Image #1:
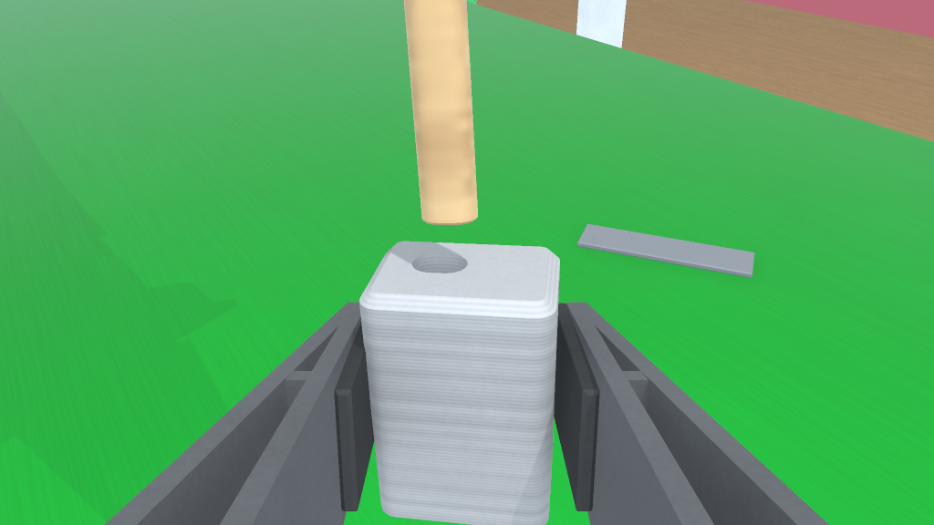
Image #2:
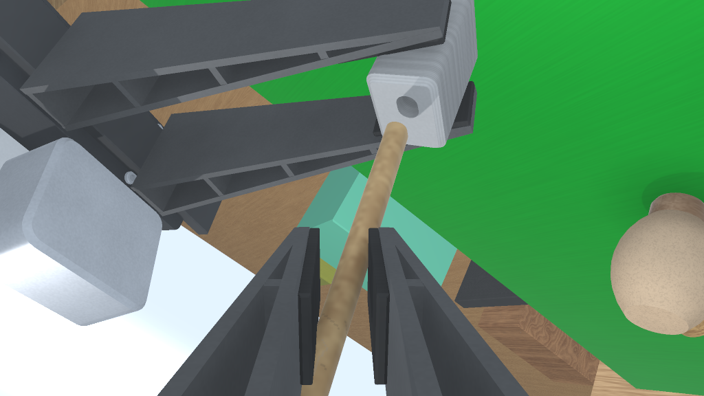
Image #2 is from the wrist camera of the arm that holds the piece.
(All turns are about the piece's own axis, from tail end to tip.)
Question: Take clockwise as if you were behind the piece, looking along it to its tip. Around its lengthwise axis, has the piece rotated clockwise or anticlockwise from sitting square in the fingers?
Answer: Anticlockwise
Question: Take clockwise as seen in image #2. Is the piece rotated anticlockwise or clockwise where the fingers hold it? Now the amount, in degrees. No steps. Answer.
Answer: 11 degrees anticlockwise
